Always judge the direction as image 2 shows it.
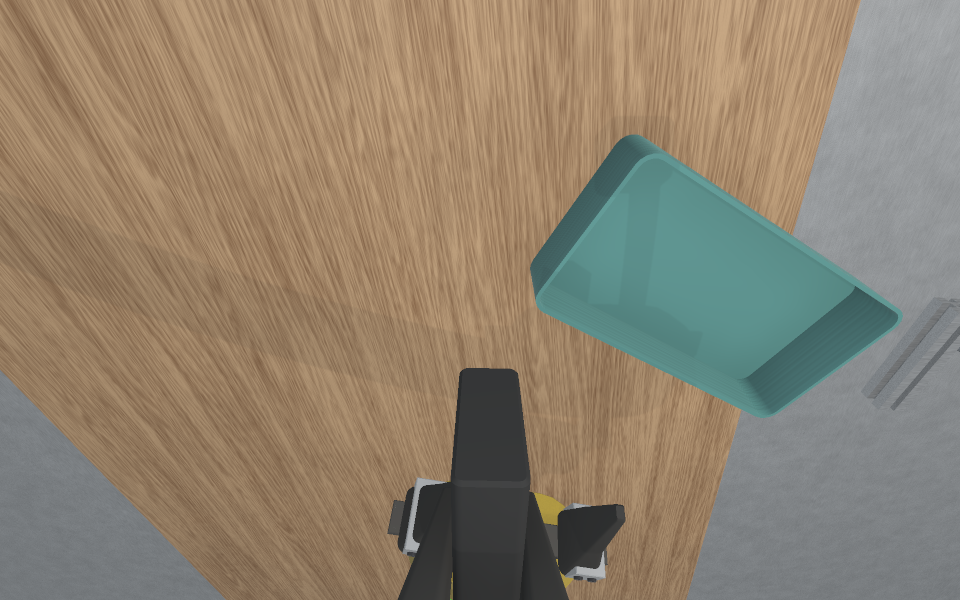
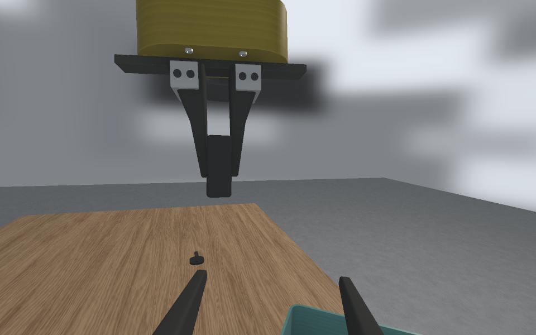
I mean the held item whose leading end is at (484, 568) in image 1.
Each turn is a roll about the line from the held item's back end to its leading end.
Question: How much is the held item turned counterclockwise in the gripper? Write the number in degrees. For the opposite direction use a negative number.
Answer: -2
